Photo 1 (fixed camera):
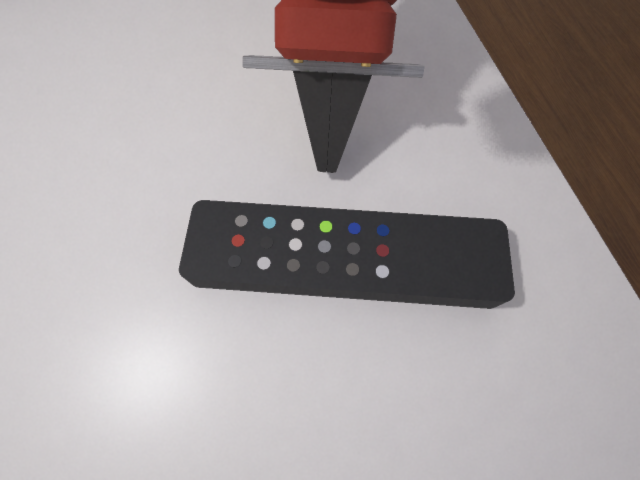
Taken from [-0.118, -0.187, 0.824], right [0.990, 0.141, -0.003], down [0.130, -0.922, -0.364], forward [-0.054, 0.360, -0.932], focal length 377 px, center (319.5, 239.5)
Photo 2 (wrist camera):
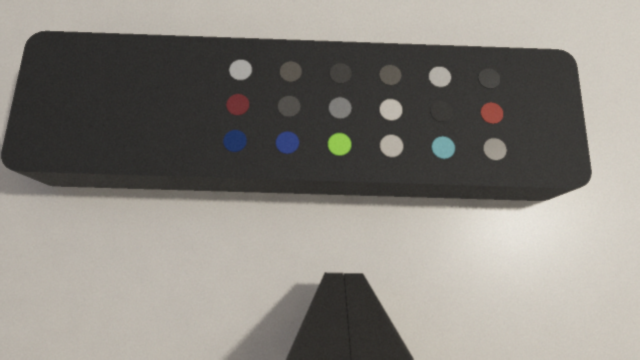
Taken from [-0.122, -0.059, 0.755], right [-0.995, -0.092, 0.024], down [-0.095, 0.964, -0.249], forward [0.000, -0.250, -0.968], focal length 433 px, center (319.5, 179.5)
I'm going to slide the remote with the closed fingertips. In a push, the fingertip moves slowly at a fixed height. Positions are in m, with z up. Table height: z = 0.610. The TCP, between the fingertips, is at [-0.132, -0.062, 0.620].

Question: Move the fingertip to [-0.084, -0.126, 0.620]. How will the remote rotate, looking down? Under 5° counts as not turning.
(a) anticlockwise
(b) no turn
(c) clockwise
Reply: c

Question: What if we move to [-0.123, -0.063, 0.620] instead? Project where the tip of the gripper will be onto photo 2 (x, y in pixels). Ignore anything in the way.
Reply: [313, 279]

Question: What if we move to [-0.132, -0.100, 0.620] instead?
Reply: [352, 164]
